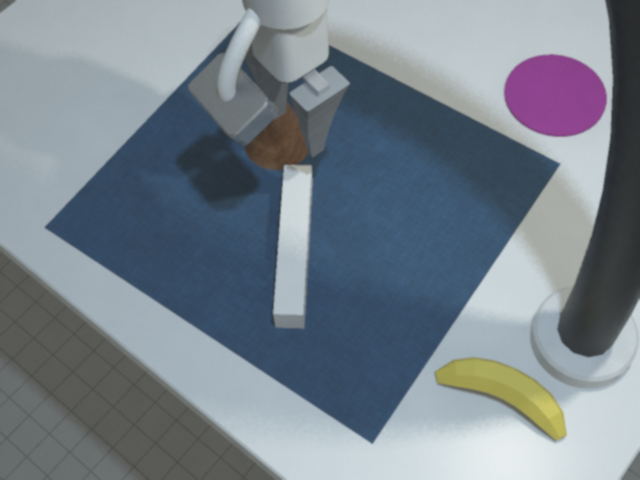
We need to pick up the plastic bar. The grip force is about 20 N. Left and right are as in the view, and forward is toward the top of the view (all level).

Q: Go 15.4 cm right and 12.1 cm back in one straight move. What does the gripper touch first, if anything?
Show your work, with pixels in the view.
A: Path of the gripper's tip: (297, 133) to (479, 248)
Height above the table: 7.8 cm to 7.8 cm
Nothing is in the way.
Answer: Nothing
